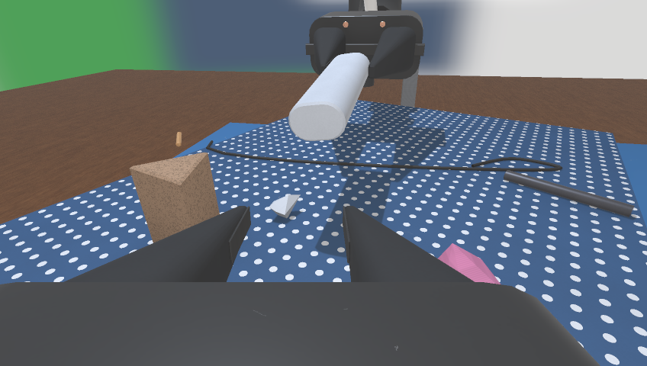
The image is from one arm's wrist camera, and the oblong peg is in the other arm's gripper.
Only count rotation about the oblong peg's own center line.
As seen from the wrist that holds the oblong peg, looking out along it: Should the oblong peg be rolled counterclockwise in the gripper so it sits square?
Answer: yes
